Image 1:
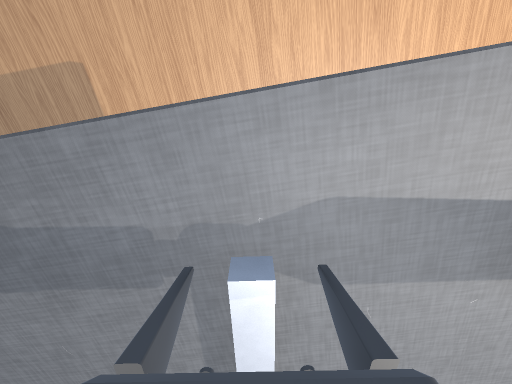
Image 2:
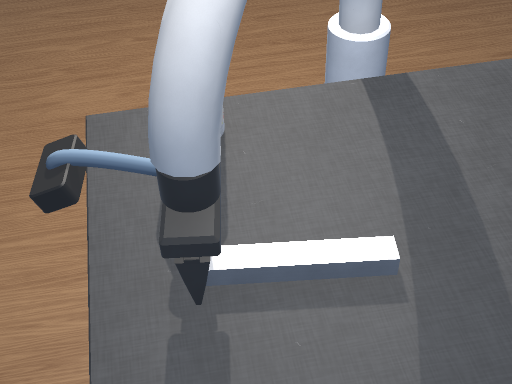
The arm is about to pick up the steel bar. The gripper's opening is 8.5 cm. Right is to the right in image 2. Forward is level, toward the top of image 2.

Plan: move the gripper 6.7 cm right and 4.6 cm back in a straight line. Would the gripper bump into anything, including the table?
Yes
